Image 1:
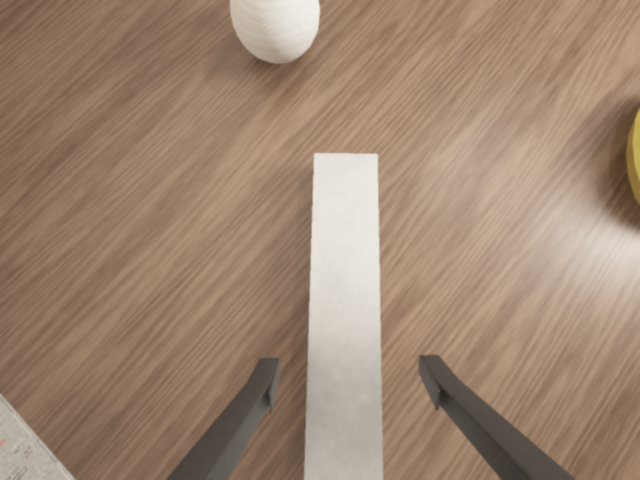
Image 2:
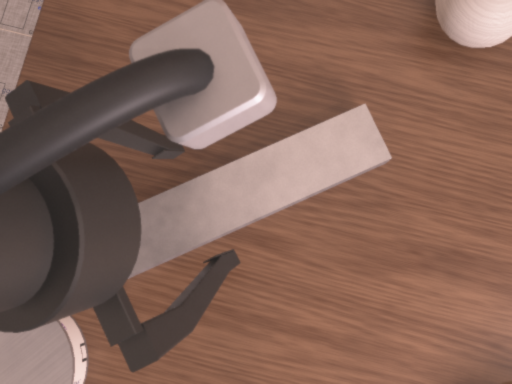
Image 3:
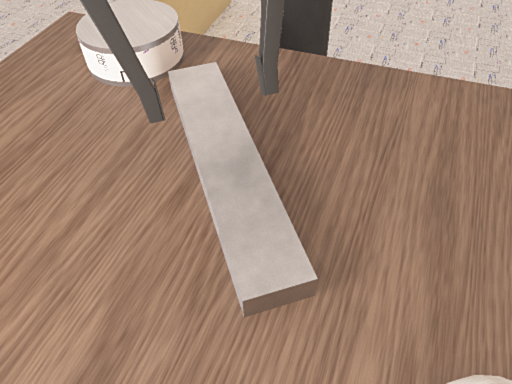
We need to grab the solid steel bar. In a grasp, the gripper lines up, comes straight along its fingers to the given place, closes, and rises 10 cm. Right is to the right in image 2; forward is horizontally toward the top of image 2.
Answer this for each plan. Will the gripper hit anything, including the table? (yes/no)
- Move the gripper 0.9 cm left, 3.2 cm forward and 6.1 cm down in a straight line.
yes
